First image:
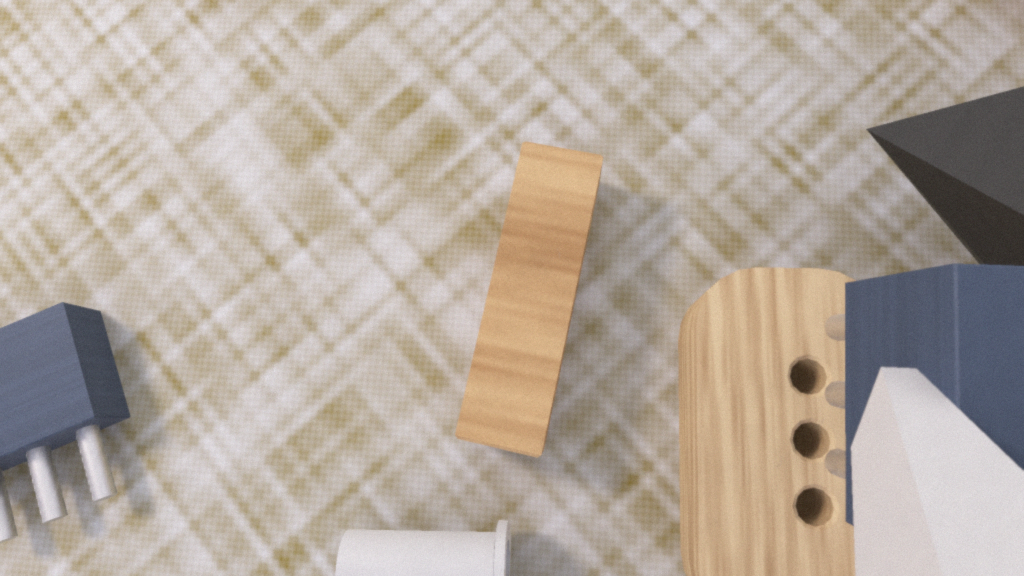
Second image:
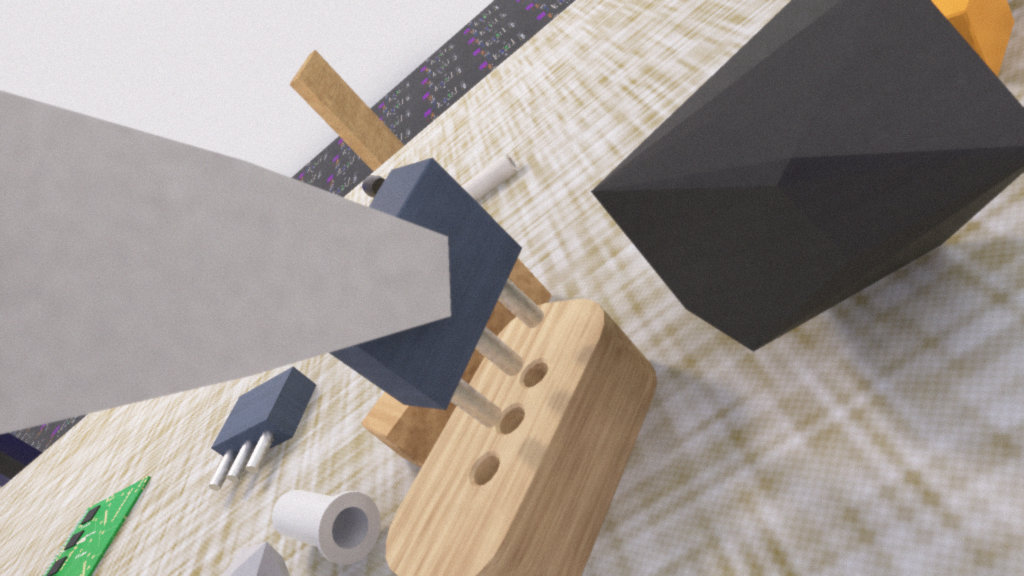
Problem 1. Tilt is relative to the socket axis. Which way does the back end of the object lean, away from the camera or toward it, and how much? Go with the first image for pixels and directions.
Away from the camera, 4 degrees.
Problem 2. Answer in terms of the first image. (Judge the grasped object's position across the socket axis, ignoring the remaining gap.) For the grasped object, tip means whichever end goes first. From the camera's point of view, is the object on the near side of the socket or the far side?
The far side.
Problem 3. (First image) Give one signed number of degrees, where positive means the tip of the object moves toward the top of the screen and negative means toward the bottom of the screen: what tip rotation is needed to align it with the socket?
-6
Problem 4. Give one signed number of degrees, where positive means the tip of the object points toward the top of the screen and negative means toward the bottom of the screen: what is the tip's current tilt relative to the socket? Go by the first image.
6
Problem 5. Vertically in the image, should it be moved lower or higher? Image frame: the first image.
Lower
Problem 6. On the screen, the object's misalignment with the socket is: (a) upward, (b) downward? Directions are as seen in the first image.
(a) upward
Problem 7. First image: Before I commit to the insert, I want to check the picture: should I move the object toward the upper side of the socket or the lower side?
Move it toward the lower side in the picture.
